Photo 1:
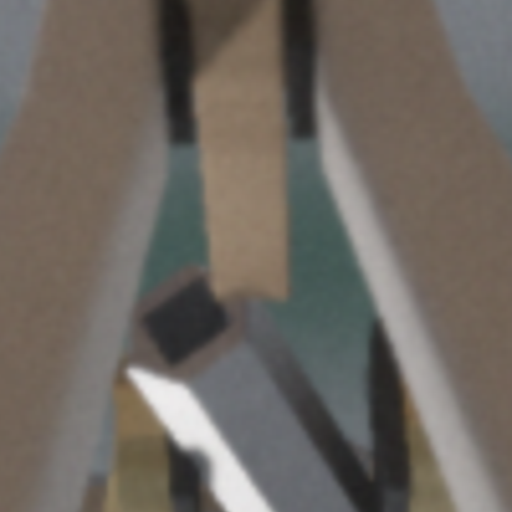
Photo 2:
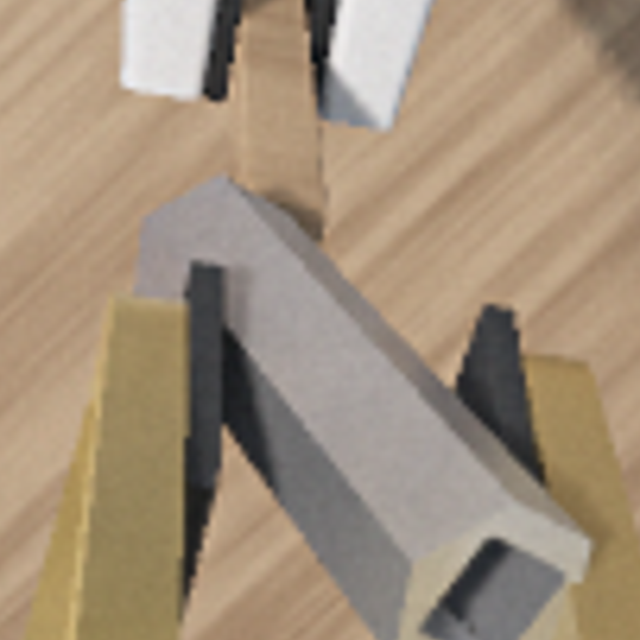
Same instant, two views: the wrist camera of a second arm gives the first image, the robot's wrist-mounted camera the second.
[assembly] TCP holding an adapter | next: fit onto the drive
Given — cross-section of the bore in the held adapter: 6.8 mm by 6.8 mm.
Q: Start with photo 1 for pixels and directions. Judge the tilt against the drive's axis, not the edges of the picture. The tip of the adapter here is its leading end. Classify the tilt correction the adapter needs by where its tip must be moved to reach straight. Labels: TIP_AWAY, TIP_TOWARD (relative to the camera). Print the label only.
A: TIP_TOWARD
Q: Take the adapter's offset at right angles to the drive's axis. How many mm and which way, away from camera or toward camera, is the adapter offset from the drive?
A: 1.4 mm toward the camera.
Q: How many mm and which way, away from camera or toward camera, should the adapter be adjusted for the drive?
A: 1.4 mm away from the camera.
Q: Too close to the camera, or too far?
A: Too close.
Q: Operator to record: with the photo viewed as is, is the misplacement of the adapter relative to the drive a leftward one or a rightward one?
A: Leftward
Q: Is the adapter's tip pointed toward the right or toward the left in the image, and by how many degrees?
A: Toward the left, 19°
